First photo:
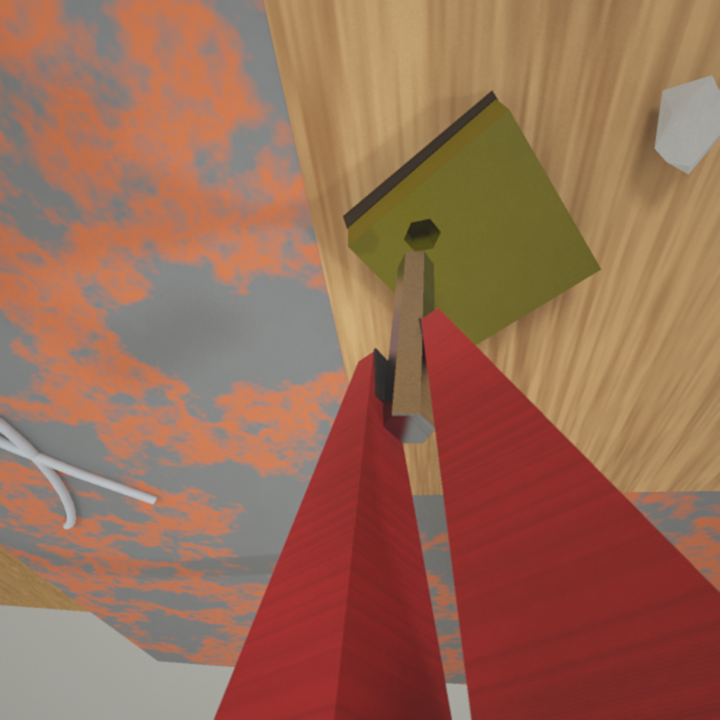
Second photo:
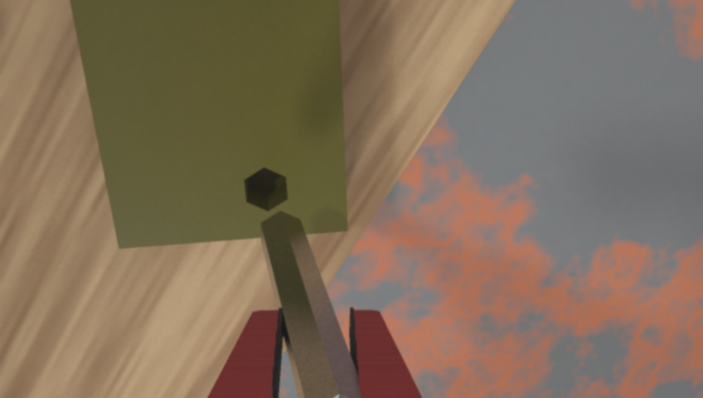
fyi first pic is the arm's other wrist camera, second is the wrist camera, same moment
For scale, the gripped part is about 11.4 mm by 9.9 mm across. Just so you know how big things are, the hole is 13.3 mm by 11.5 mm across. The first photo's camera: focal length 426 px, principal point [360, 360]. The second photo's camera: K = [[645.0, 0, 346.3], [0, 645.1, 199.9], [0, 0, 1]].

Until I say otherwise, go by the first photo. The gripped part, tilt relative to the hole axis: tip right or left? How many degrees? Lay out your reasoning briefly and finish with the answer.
Tip at [415, 265]
50 mm back along its center line: [410, 378]
If it were straight, that would be at [441, 373]
The difference has a component of 31.3 px left
At about 4.34 px/mm, that's 31.3 / 4.34 = 7.2 mm
Its rear end leans asin(7.2 / 50) = 8° that way, so its tip points right
Final answer: Right, 8 degrees
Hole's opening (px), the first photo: [422, 235]
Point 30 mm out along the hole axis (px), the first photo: [435, 280]
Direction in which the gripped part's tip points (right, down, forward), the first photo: [0.12, -0.69, 0.71]
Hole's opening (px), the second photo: [266, 189]
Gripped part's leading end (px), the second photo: [280, 230]
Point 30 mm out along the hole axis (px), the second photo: [264, 237]
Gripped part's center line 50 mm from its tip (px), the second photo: [320, 361]
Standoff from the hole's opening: 20.5 mm
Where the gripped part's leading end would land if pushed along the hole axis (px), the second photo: [279, 198]
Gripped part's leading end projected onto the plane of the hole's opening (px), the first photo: [409, 236]
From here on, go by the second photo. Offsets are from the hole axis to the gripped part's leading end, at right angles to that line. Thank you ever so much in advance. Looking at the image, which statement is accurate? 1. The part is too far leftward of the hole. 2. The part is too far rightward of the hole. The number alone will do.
2
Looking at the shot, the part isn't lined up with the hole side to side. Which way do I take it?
Left
